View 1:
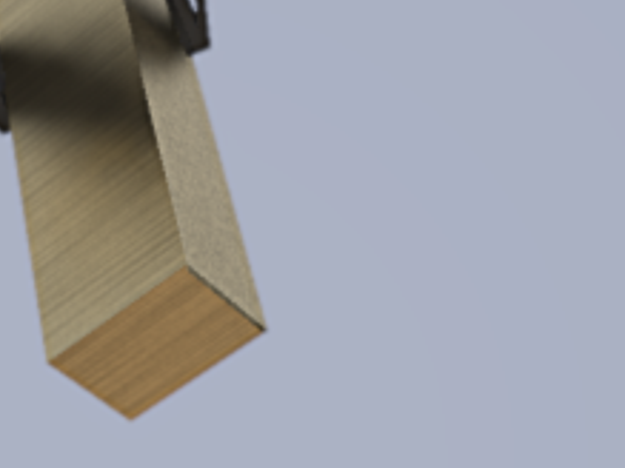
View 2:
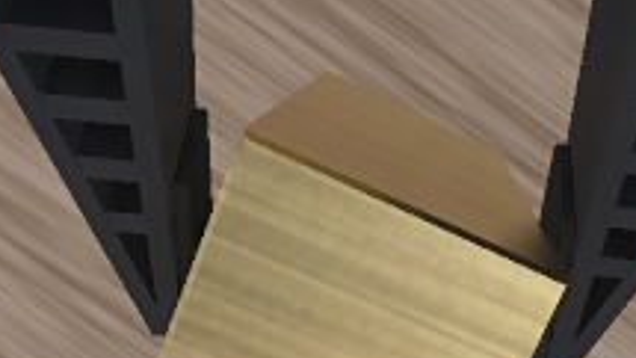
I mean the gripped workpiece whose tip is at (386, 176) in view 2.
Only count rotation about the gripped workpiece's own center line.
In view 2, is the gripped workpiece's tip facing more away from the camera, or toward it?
Away
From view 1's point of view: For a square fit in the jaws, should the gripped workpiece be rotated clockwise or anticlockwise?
Clockwise
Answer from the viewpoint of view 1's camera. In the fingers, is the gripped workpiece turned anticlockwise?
Yes
